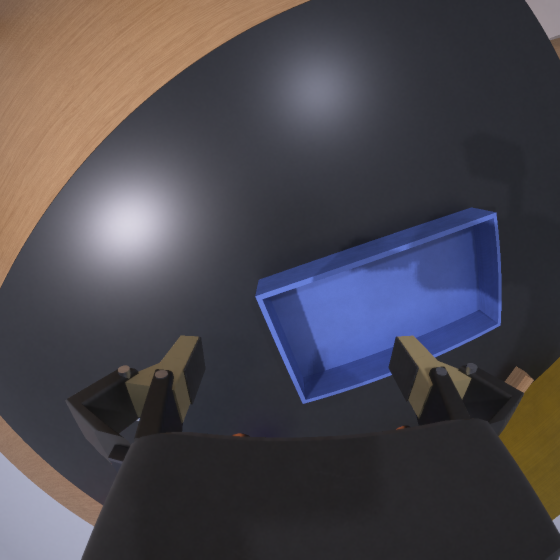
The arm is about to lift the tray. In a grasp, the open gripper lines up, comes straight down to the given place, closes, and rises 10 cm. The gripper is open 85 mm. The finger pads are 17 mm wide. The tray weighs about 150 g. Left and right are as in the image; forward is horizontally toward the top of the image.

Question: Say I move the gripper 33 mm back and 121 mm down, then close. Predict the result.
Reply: It's held firmly, and lifts cleanly.
